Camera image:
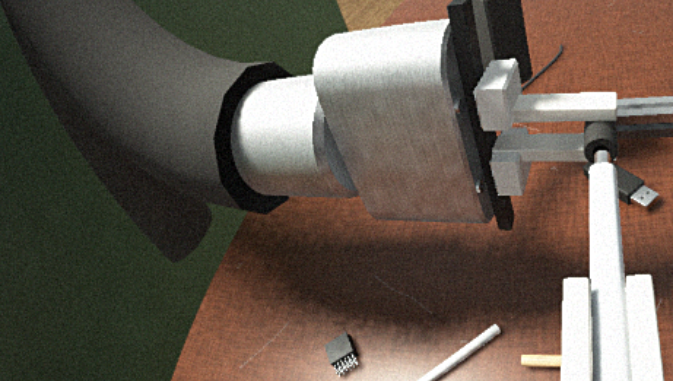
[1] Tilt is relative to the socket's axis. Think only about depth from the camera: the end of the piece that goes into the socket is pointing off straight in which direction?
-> Toward the camera
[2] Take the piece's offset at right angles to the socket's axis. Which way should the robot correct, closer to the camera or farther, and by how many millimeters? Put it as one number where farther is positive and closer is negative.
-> +5.1 mm
